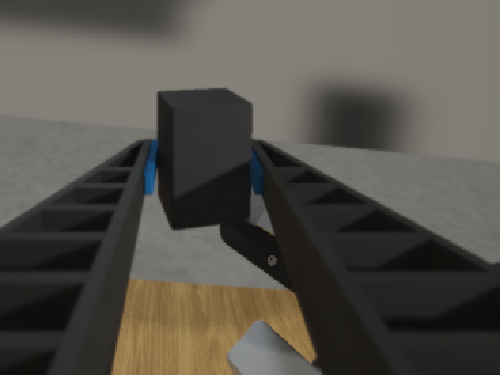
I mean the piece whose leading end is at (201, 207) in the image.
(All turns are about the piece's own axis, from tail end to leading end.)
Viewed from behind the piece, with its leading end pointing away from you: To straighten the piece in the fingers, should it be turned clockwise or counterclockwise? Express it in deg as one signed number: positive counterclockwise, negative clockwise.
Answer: -14
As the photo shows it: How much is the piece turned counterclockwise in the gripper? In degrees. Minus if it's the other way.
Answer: 14
